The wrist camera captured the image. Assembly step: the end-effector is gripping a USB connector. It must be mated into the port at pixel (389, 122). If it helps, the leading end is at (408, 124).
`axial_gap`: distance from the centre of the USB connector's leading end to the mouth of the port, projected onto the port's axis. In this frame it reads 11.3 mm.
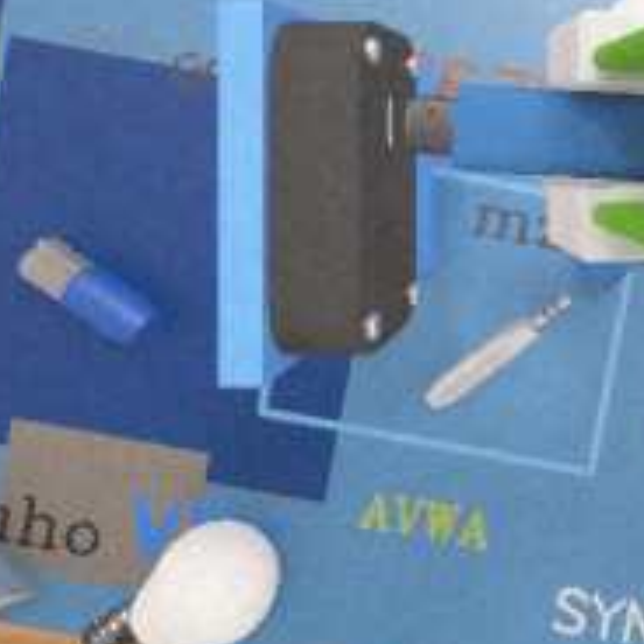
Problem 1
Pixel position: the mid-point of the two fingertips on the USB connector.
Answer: (616, 136)

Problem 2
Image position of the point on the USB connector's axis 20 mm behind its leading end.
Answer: (550, 132)

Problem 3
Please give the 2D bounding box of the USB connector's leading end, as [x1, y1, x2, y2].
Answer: [405, 95, 412, 153]

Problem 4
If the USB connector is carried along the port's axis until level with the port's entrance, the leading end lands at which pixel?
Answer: (328, 124)

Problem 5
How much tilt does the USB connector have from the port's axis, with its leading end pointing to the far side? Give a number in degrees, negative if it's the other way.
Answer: 0

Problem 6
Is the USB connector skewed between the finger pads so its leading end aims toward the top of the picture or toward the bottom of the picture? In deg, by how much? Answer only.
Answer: up, 3°

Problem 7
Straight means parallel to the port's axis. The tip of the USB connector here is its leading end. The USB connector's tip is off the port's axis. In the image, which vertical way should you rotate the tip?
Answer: Down

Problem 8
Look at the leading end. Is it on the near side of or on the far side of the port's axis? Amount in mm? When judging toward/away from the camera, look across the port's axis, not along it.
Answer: Hard to tell from this view: probably between 37.0 mm to the near side and 26.0 mm to the near side. I'd look again from closer, or from another side.

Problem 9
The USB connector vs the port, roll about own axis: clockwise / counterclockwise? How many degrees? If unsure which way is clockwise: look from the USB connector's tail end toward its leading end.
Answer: Can't tell exactly from this view: probably between 7° clockwise and 22° counterclockwise. A closer look or another angle would help.

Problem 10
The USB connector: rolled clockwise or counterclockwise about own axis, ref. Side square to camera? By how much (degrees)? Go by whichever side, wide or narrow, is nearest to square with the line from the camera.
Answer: Unclear from this view: somewhere between 14° clockwise and 14° counterclockwise. I'd look again from closer, or from another side.
